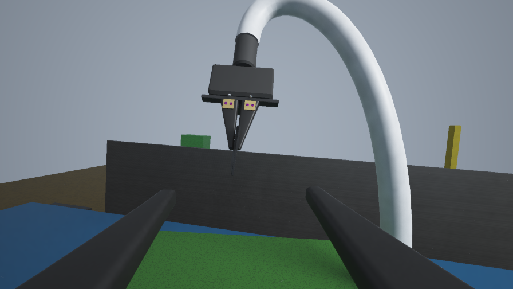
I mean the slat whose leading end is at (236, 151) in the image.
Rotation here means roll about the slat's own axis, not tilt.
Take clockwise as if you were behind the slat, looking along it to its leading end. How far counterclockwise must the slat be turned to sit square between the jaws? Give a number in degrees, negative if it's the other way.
-5
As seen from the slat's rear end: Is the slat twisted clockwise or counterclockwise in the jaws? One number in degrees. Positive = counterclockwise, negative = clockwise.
5
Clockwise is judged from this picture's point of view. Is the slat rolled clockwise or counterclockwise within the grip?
Clockwise
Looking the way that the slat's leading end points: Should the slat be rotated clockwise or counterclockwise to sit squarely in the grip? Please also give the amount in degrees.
Clockwise, 5 deg
